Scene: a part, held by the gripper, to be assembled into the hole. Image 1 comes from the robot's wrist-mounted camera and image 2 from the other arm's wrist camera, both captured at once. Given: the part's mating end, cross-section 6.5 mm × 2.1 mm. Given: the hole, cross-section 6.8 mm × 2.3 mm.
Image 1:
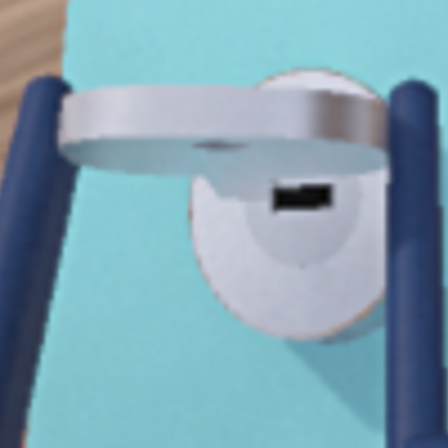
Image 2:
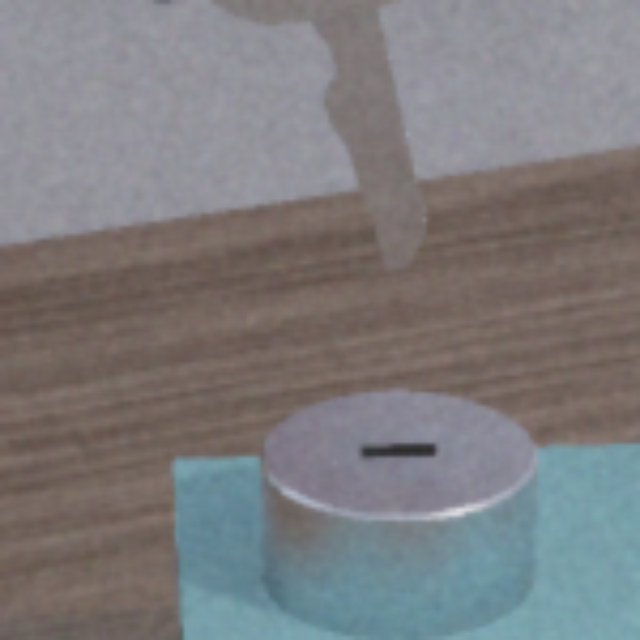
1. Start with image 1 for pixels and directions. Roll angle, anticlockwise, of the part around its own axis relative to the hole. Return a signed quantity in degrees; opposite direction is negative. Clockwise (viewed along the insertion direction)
-2.2

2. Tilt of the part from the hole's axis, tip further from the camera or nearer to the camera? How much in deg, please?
11.0° further
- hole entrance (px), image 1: [302, 197]
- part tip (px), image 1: [257, 189]
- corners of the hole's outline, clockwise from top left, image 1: [271, 186], [334, 182], [334, 208], [270, 212]
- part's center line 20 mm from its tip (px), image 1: [242, 162]
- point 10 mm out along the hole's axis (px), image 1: [278, 186]
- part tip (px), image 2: [397, 263]
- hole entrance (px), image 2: [398, 451]
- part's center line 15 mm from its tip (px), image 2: [360, 105]
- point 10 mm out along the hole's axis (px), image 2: [398, 349]
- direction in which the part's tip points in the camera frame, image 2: [0.16, 0.85, 0.50]
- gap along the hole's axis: 18 mm
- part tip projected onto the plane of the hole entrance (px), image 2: [397, 445]
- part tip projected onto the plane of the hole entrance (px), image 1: [302, 209]
